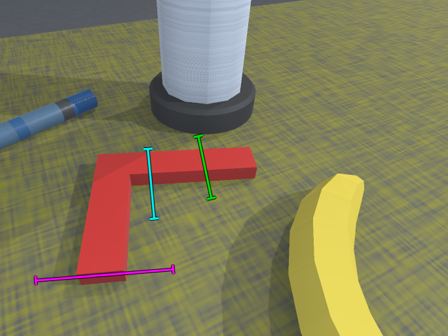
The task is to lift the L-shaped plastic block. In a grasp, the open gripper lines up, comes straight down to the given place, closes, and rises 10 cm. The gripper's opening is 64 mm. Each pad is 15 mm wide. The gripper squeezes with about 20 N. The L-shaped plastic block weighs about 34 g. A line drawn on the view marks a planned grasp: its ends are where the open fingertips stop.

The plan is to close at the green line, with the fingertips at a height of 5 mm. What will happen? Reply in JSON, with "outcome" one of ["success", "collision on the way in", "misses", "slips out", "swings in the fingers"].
{"outcome": "success"}
